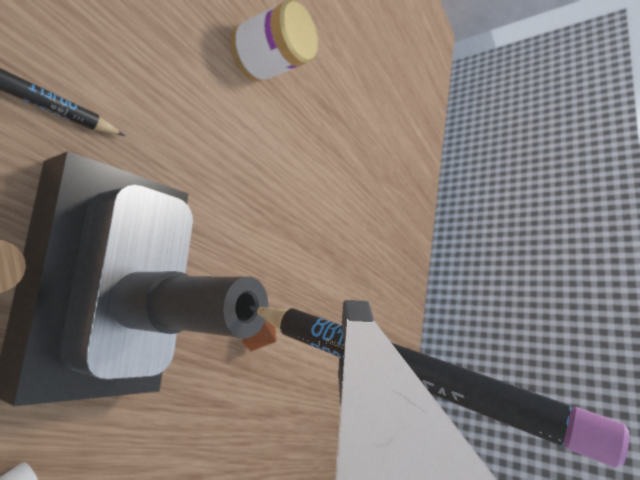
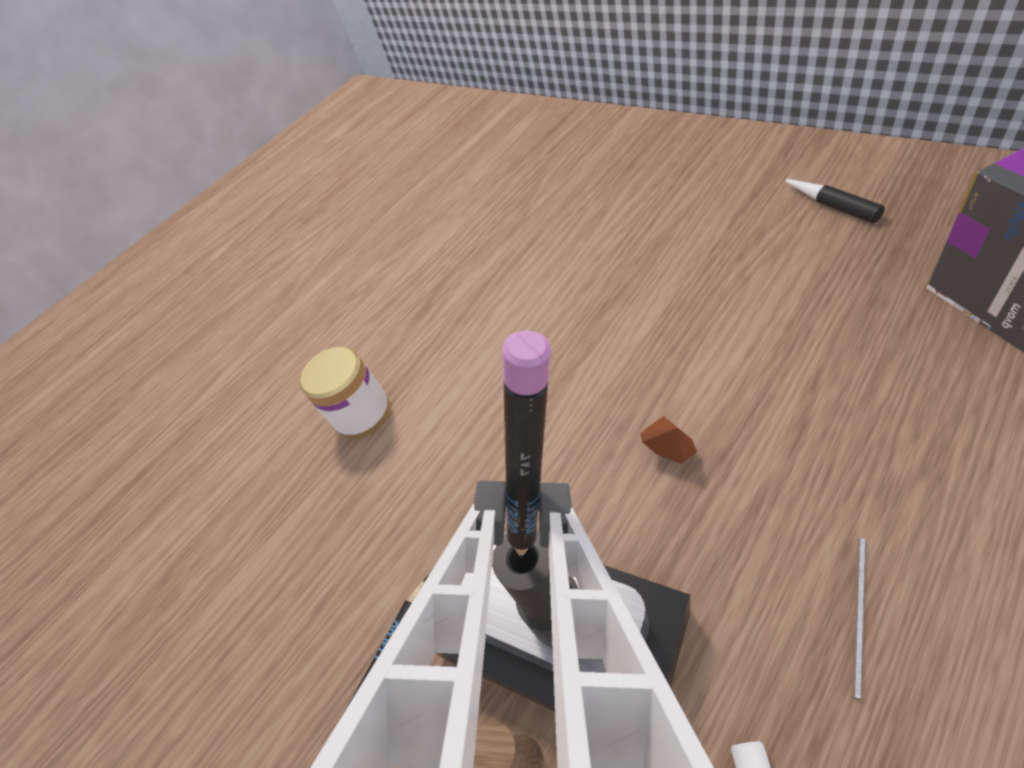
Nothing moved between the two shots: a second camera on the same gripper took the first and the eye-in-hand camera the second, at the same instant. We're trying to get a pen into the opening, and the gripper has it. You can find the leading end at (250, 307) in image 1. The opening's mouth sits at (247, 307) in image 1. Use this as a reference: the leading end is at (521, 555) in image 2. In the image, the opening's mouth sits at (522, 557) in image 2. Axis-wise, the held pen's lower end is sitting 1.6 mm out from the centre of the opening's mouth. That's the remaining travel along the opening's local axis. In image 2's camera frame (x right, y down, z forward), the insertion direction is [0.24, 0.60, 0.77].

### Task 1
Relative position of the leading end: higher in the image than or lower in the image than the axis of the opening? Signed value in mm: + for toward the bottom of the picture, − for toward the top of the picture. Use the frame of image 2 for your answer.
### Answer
0.0
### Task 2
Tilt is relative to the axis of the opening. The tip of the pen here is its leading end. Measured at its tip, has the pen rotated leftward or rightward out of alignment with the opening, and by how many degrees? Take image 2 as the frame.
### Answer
Leftward, 14°
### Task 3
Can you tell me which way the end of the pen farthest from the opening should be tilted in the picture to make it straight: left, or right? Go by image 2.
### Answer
Left
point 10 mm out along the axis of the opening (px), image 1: (269, 308)
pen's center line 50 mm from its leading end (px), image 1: (385, 357)
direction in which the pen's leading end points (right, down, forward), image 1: [-0.82, -0.19, 0.53]
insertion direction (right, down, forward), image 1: [-0.81, 0.05, 0.58]
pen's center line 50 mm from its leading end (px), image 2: (523, 482)
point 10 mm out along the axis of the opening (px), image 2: (514, 546)
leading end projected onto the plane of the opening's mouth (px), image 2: (522, 557)
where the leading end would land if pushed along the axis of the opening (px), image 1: (247, 307)
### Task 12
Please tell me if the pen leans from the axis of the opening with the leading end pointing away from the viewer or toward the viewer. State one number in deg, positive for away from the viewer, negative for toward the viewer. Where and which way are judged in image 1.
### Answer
-5
